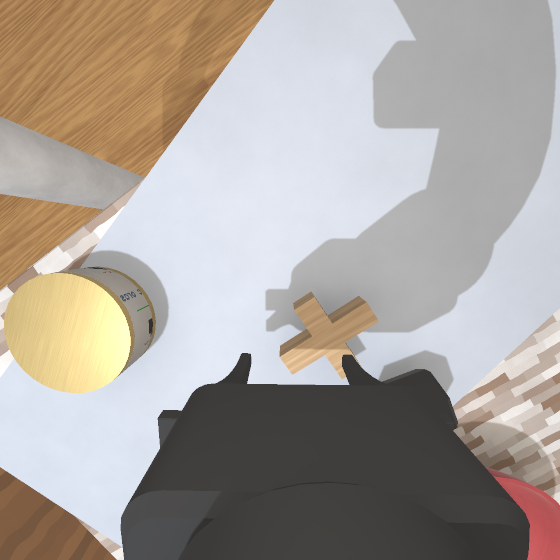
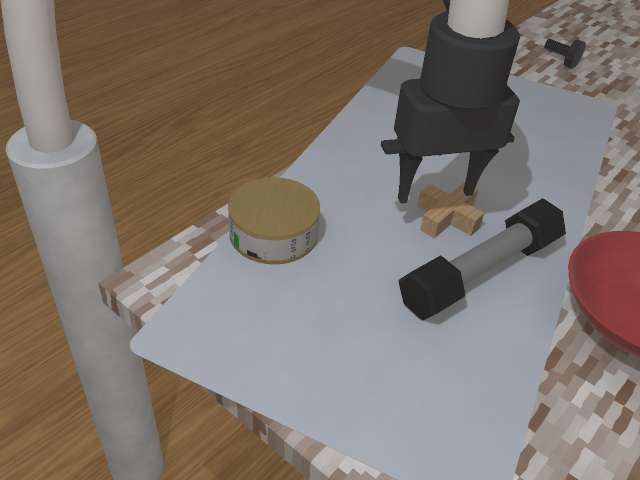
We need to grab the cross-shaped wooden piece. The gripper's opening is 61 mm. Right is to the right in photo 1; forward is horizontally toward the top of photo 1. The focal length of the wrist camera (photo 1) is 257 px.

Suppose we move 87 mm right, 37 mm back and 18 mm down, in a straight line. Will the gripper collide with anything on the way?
Yes
